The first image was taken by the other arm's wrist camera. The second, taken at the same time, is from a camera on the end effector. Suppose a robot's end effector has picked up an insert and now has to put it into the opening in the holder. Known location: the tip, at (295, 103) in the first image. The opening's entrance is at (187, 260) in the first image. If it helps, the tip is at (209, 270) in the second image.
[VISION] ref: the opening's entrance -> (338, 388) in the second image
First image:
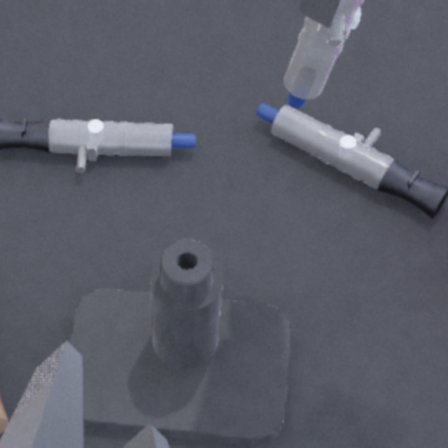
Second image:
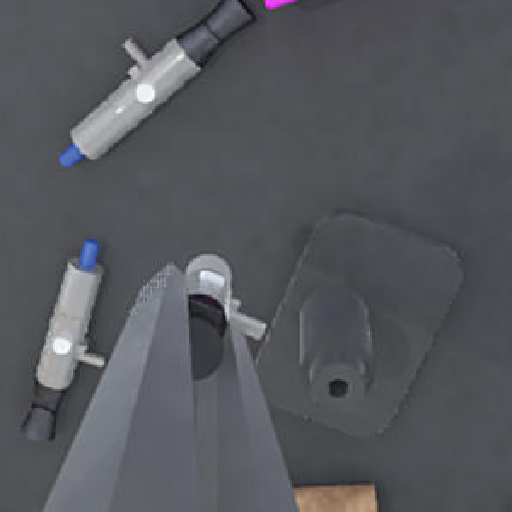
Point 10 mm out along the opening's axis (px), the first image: (187, 233)

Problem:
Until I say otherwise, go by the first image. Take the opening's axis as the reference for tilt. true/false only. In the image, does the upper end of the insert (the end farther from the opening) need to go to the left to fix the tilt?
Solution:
true

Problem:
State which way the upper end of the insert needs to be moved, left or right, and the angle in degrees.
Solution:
Left, 10 degrees

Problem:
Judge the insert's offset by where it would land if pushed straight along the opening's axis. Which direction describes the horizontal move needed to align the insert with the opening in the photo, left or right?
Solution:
Left
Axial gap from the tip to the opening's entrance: 10.9 mm
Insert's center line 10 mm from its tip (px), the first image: (309, 69)
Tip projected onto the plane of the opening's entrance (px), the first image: (289, 137)
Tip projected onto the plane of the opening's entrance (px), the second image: (214, 248)
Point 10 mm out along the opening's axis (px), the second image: (339, 414)

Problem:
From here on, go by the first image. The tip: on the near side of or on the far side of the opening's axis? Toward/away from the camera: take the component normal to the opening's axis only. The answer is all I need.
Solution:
Far side

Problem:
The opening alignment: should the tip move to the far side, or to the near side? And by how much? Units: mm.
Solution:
32.1 mm to the near side

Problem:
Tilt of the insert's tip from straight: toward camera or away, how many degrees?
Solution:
Toward, 2°

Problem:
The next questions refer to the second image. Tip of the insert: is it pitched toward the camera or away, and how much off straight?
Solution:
Away, 10°

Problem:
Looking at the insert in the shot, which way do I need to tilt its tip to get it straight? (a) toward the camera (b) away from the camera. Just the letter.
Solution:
a
